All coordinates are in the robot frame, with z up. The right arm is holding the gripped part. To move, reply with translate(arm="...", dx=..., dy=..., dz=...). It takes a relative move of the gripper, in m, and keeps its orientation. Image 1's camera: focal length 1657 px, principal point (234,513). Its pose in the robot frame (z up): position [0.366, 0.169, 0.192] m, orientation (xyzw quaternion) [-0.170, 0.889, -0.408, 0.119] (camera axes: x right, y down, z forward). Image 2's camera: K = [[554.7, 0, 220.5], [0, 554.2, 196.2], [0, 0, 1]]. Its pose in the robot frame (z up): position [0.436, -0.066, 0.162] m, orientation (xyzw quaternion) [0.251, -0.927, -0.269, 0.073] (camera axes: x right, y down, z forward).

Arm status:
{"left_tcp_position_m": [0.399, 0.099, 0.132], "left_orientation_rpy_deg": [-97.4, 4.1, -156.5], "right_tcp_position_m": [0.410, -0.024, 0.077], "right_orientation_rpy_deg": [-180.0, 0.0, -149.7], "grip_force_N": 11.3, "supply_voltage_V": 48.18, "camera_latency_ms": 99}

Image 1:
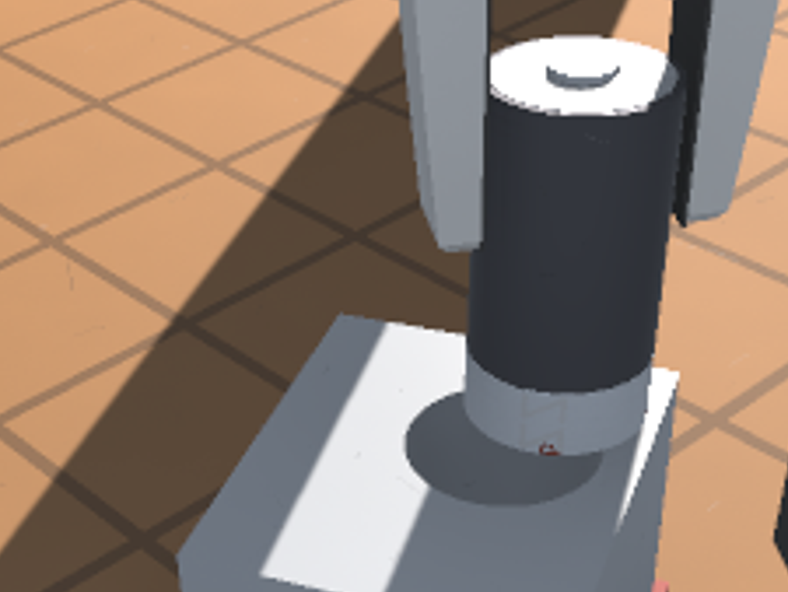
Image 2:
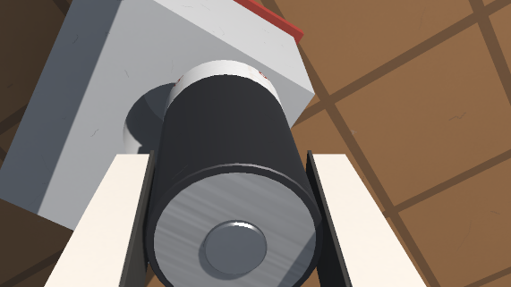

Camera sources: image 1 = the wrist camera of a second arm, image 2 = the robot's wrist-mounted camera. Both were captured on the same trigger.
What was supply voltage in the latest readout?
48.18 V

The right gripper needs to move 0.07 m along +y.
translate(arm="right", dx=0.000, dy=0.070, dz=0.000)

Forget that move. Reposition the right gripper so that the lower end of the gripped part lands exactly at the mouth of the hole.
translate(arm="right", dx=0.005, dy=0.010, dz=-0.001)
